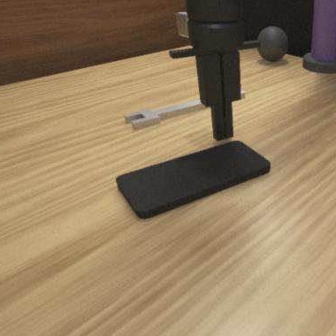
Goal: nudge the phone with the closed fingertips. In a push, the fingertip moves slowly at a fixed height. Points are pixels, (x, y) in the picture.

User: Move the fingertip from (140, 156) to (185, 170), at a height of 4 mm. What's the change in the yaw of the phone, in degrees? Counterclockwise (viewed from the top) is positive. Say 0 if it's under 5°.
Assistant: 0
